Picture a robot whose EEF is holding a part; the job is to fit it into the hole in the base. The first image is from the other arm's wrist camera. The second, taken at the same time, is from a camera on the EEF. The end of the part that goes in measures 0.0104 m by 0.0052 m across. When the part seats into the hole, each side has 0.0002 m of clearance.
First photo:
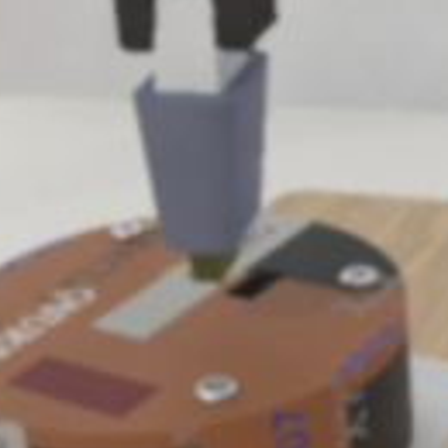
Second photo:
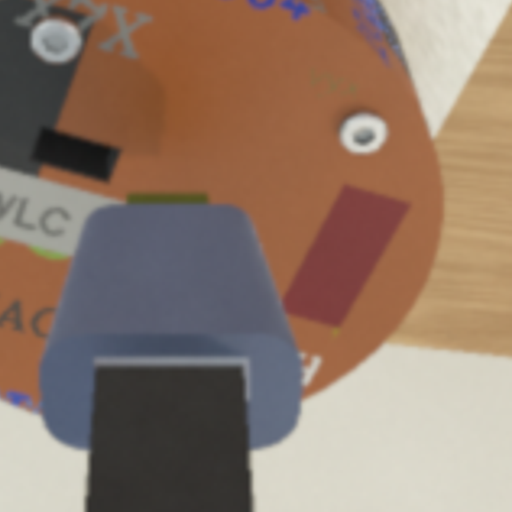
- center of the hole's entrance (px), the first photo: (254, 283)
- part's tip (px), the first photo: (216, 268)
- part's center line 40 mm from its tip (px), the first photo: (199, 35)
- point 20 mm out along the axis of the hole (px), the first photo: (243, 177)
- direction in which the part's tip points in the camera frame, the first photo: [0.02, 0.87, 0.49]
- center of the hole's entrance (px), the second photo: (75, 155)
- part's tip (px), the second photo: (167, 208)
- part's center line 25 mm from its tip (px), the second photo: (169, 338)
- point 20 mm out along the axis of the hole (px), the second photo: (63, 250)
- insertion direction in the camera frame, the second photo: [0.01, -0.54, 0.84]
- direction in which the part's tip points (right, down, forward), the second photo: [-0.01, -0.50, 0.87]
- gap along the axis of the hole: 8.8 mm
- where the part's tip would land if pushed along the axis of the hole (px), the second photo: (167, 169)
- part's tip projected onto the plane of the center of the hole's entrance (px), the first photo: (221, 316)
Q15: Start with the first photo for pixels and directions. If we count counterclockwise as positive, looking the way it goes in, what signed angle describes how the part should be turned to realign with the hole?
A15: -19°
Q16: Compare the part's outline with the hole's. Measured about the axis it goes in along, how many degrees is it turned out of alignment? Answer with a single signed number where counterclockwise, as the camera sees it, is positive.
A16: +19 degrees
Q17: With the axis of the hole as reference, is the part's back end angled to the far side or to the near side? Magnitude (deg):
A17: near side, 2°
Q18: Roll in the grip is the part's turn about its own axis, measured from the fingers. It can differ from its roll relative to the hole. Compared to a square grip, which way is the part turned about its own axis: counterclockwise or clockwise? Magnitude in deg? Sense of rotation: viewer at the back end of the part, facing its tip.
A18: 0°
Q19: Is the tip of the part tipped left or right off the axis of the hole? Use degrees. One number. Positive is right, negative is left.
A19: -2
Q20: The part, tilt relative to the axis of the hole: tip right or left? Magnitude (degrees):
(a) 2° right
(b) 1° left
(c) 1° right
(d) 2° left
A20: d
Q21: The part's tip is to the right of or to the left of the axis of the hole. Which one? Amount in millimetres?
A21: left, 6.2 mm
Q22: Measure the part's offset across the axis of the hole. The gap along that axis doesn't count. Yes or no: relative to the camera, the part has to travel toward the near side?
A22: No
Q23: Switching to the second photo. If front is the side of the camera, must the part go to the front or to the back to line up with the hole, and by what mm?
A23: To the front, 1.4 mm.
